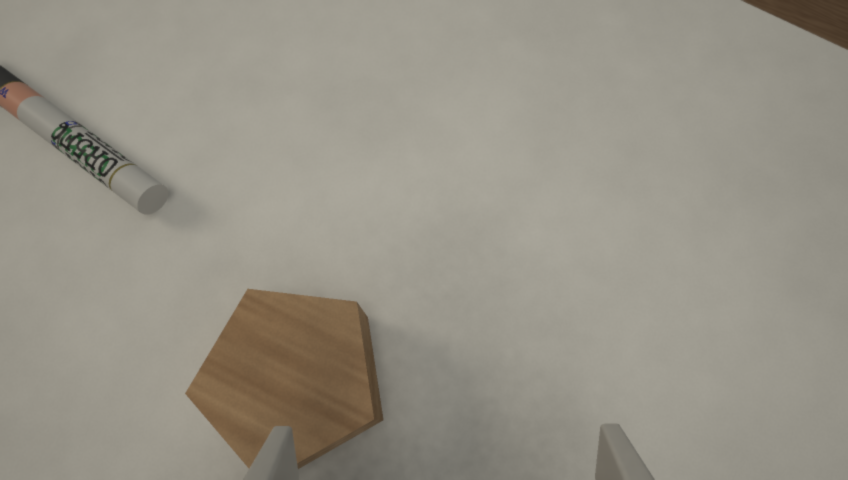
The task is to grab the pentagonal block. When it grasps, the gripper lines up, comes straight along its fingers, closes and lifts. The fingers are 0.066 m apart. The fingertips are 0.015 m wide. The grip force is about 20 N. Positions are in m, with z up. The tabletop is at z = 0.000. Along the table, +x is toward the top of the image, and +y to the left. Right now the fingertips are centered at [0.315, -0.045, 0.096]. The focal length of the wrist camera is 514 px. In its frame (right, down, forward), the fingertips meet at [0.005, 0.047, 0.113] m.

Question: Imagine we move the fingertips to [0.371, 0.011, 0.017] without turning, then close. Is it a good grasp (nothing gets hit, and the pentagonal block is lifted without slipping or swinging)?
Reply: Yes
